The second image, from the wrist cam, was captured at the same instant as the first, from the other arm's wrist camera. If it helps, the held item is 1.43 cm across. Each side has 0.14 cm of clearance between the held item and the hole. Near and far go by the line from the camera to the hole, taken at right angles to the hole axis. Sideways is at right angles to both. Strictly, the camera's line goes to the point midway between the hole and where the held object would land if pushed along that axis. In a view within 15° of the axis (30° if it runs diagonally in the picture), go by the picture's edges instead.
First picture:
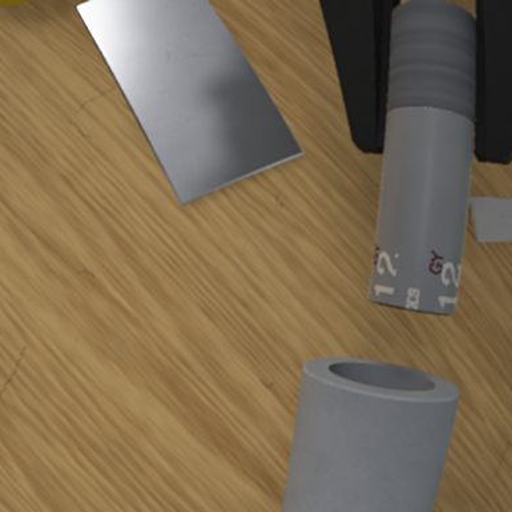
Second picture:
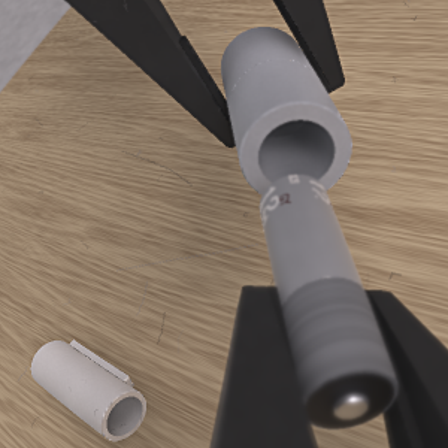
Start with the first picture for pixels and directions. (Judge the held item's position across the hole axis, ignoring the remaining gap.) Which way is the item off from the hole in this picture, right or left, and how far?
Right, 2.9 mm
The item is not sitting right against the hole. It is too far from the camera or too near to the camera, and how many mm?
Too far from the camera, by 4.8 mm.
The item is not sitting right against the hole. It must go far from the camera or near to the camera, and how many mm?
Near to the camera, by 4.8 mm.
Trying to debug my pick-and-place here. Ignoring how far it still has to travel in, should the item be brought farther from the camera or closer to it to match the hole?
Closer
